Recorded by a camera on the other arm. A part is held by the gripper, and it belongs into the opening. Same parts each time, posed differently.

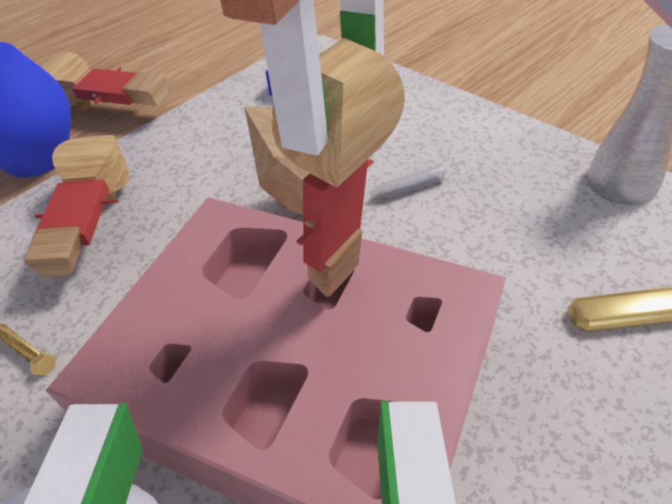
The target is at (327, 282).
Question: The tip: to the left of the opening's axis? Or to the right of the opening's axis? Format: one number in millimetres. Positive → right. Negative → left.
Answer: 2

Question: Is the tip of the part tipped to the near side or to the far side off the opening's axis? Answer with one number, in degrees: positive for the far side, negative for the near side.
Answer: 3

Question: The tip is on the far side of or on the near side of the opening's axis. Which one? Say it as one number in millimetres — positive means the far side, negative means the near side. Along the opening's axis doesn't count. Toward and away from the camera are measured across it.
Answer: -1
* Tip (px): (330, 272)
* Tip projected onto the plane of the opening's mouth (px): (332, 283)
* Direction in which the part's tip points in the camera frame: [-0.04, 0.63, 0.77]
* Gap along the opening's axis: 7 mm

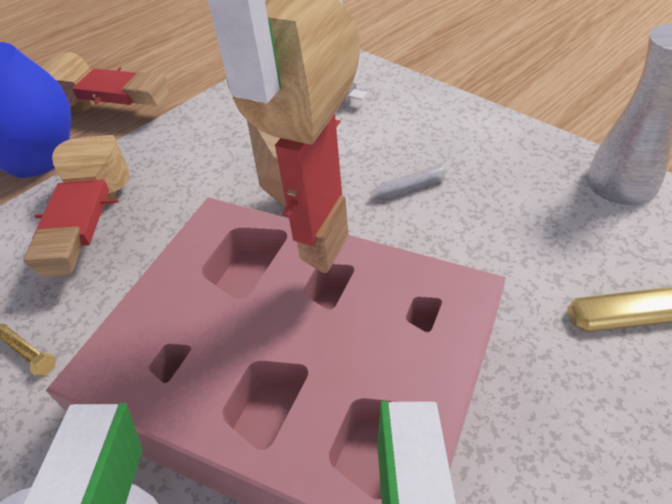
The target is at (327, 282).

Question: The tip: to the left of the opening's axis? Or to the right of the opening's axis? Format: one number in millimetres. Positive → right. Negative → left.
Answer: 0

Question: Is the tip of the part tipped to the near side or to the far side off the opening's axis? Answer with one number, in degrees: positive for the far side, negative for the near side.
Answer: 0

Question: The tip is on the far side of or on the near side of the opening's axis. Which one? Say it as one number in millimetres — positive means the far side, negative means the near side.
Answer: 0
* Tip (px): (322, 249)
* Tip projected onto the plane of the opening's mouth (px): (327, 282)
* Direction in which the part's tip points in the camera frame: [0.07, 0.67, 0.74]
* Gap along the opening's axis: 20 mm

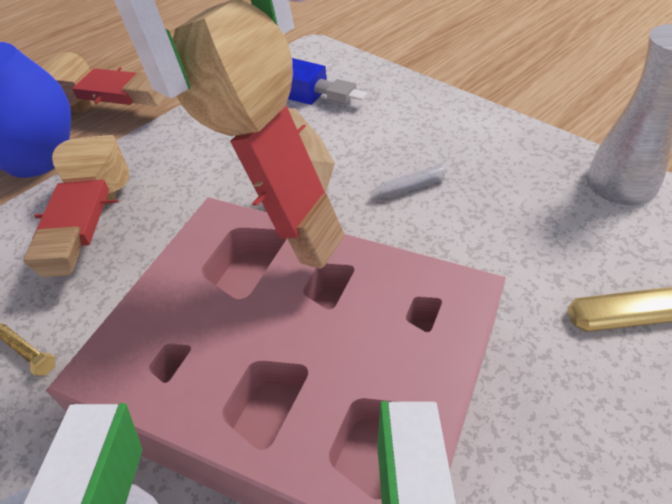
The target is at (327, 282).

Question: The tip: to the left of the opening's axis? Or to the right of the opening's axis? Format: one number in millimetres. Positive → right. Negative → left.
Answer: -1

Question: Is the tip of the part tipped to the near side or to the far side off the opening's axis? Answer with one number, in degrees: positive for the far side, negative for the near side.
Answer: -16

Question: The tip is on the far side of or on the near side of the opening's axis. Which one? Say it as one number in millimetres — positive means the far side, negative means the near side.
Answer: 5
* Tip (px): (320, 251)
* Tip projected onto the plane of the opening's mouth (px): (324, 274)
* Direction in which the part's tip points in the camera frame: [0.36, 0.77, 0.52]
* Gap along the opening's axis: 14 mm

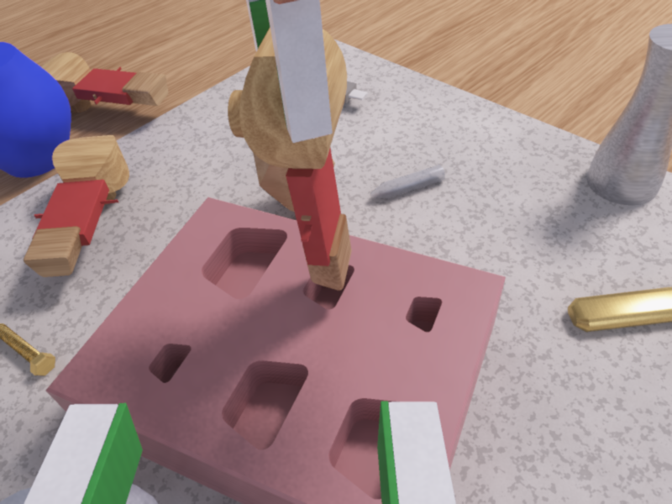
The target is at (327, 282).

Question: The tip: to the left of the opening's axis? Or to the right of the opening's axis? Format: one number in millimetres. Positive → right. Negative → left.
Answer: 2

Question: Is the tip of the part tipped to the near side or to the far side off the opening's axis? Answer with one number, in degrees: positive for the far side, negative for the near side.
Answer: -1

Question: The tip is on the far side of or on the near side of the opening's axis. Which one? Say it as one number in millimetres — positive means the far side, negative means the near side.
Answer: -2
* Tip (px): (331, 268)
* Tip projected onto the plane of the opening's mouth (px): (333, 285)
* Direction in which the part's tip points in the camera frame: [0.12, 0.68, 0.73]
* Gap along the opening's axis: 10 mm

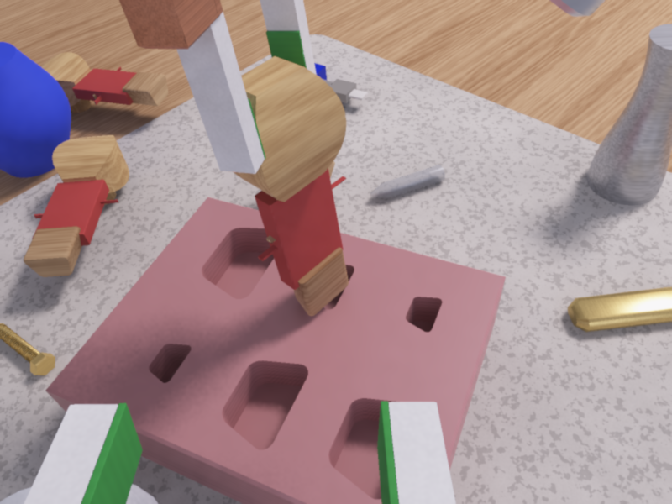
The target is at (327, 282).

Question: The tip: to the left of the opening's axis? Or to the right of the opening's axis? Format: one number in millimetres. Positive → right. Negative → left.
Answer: -4

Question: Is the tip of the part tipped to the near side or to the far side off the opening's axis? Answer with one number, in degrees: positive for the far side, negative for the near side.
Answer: -3

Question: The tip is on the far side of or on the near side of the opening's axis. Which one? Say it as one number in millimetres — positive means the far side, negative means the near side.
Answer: -6
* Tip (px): (319, 292)
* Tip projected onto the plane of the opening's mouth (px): (320, 296)
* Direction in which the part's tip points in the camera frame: [0.14, 0.69, 0.71]
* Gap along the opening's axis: 2 mm

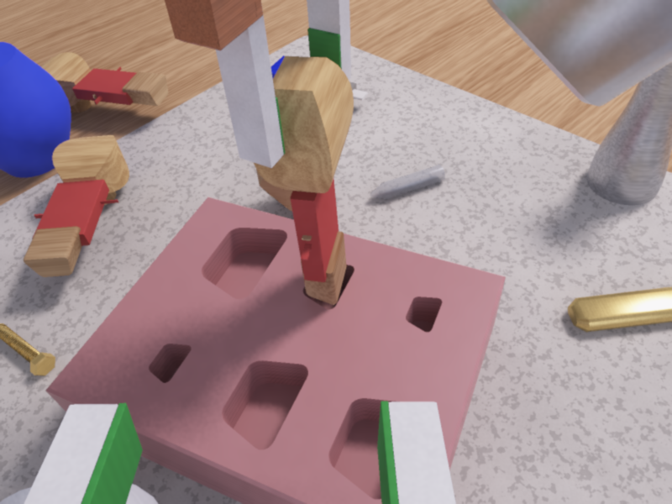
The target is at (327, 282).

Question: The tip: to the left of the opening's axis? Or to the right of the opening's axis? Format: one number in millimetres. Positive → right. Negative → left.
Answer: -1

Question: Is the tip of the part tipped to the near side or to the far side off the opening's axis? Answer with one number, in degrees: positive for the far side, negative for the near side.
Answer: 0

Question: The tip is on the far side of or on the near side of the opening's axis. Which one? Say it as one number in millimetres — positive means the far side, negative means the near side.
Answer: 0
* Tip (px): (325, 282)
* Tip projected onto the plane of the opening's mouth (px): (326, 283)
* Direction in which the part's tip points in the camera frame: [0.07, 0.67, 0.74]
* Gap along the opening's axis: 0 mm

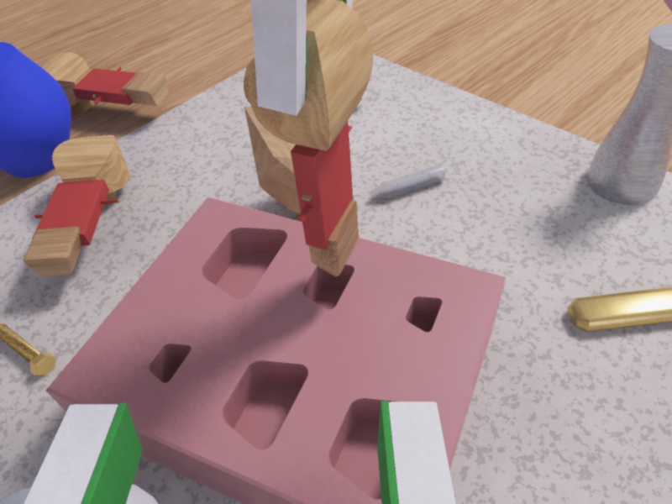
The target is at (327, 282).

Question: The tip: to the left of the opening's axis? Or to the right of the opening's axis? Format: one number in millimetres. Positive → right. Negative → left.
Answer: 4

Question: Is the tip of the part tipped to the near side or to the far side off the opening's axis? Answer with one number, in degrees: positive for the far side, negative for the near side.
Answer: 0

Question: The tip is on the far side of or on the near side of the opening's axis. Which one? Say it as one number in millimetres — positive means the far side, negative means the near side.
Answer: 1
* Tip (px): (333, 253)
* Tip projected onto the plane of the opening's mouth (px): (336, 279)
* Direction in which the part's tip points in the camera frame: [0.07, 0.67, 0.74]
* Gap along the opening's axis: 16 mm

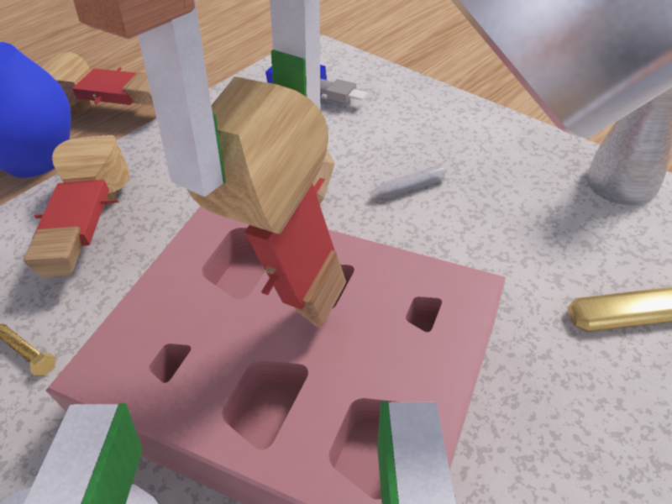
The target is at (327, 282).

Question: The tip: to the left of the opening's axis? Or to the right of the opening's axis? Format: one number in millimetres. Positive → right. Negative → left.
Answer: -4

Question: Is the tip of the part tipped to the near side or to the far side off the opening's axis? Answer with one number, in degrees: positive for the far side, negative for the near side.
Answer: 6

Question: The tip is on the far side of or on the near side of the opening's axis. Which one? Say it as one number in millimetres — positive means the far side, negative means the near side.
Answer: -16
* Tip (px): (319, 299)
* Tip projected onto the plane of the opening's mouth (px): (321, 315)
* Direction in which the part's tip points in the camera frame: [0.18, 0.56, 0.81]
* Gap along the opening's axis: 11 mm
